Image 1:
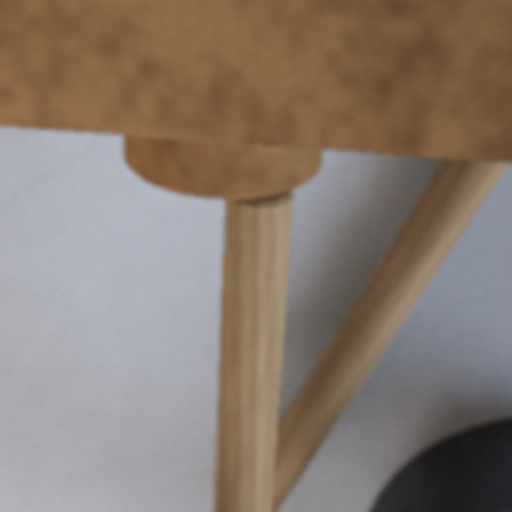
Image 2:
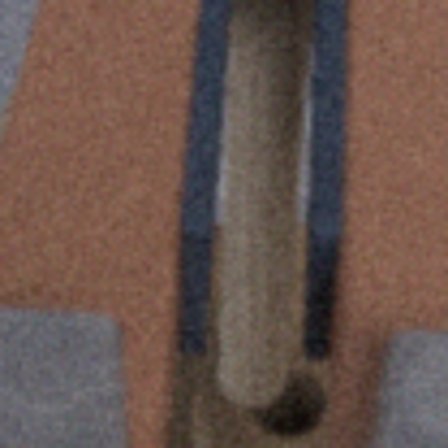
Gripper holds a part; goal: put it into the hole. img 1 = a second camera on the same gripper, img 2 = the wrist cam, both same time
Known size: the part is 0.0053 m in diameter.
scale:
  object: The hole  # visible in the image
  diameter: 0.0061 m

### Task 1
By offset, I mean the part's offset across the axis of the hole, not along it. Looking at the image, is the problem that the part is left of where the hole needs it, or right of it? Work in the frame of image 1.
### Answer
It's right of it.
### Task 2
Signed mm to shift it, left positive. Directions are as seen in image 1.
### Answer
2.9 mm
